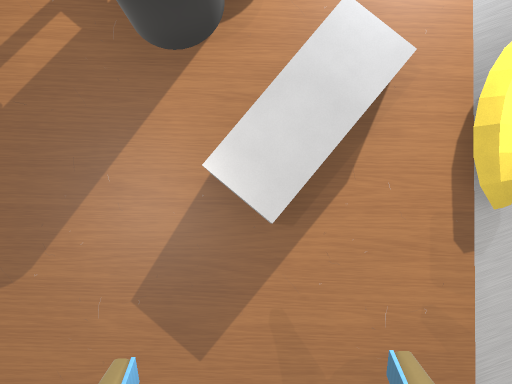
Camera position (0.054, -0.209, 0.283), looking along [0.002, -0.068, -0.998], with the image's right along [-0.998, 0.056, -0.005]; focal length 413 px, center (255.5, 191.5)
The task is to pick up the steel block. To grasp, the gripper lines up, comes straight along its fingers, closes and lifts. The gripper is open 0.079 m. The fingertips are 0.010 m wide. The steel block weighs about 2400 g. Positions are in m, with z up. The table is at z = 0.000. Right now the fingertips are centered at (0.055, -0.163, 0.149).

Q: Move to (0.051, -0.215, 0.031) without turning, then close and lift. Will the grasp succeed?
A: No
